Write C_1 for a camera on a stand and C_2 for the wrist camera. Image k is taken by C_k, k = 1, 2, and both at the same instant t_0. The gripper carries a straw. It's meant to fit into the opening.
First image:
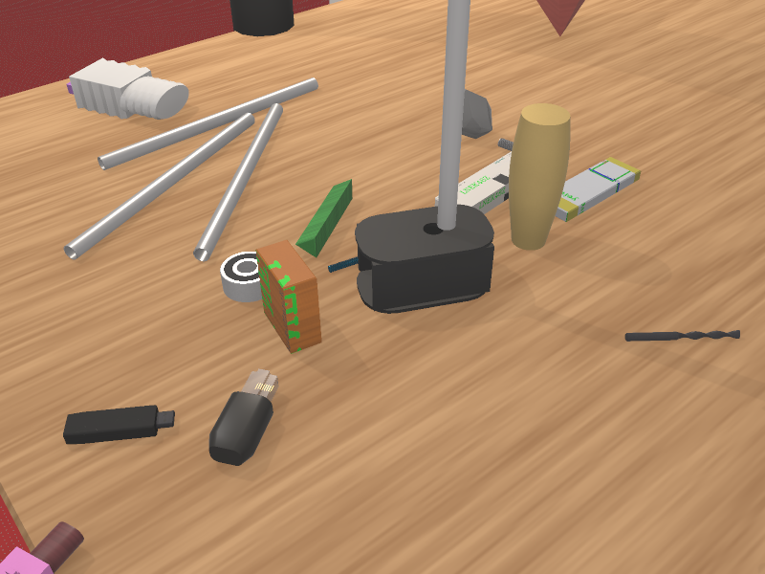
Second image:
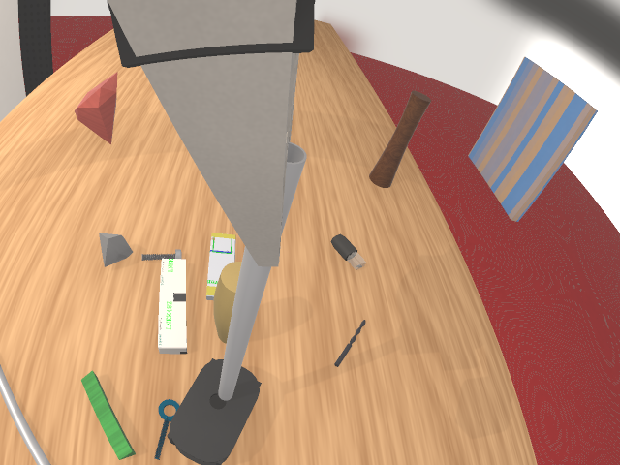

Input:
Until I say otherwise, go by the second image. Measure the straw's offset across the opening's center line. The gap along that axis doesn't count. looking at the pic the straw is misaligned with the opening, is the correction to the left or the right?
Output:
to the left

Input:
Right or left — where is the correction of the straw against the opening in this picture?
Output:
Left

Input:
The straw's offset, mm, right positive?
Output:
4 mm

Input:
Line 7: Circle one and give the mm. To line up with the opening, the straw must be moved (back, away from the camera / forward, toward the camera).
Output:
Forward, toward the camera, 5 mm

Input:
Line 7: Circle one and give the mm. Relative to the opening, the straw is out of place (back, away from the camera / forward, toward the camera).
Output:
Back, away from the camera, 5 mm
